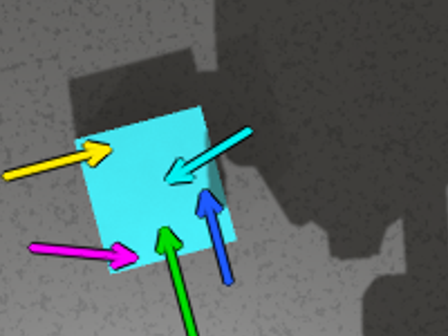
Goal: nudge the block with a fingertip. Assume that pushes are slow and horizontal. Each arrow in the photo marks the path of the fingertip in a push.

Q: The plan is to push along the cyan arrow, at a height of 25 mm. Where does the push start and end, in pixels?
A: From [248, 130] to [170, 179]

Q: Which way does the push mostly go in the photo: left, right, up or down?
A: left

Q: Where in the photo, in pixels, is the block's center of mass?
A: [153, 188]

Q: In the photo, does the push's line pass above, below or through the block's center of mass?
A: Through it

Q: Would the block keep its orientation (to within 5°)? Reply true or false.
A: true
